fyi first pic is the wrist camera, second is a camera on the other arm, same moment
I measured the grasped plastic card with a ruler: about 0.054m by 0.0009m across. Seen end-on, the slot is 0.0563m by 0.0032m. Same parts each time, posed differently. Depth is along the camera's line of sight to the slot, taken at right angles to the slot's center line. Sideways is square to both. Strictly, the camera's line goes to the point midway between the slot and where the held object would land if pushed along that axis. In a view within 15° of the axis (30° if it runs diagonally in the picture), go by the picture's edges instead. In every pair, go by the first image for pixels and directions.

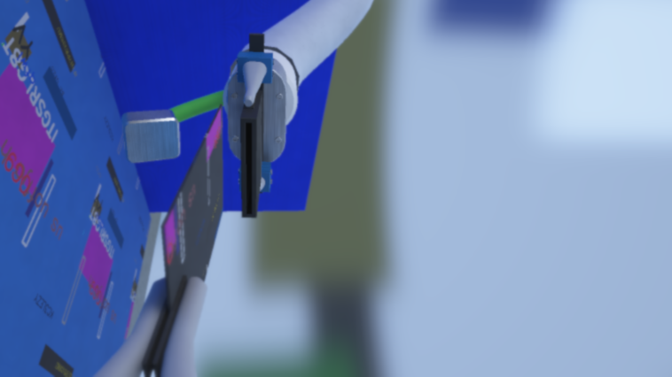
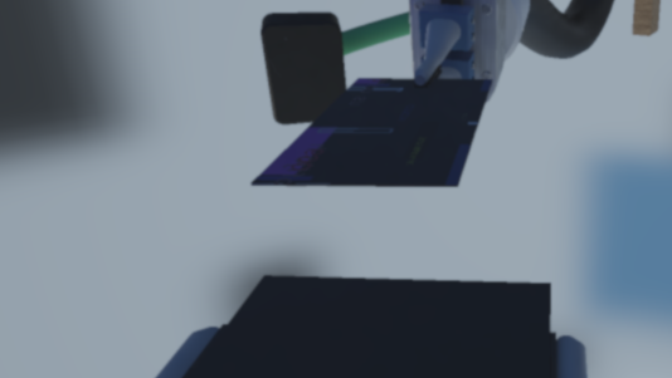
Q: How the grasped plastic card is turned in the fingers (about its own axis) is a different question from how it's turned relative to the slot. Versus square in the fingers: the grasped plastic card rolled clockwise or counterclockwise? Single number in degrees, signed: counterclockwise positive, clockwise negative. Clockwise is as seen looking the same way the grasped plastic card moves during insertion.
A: -3

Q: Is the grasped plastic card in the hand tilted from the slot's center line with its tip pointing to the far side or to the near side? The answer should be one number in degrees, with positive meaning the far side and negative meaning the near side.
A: 0

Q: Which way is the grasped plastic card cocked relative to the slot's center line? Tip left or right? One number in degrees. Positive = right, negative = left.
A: 0

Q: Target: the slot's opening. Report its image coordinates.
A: [248, 171]

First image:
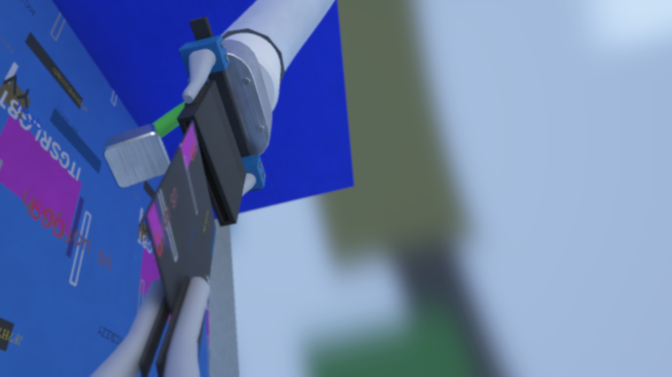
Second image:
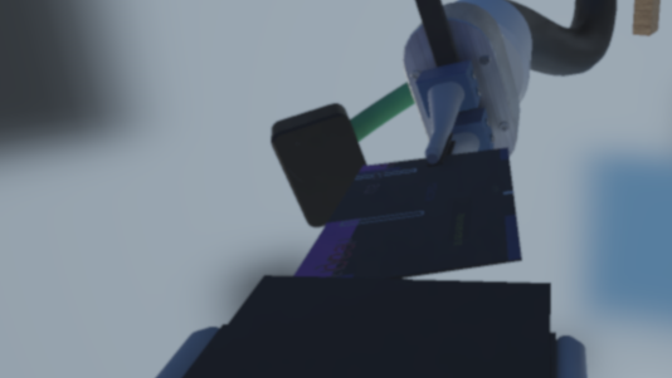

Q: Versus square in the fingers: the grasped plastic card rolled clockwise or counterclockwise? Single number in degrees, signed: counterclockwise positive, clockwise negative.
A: 8

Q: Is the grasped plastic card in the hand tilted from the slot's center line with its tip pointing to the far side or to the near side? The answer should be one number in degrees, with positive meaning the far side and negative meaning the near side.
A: 10

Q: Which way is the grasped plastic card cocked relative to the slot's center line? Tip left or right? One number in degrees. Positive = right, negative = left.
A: -3

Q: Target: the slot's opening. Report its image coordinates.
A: [208, 175]
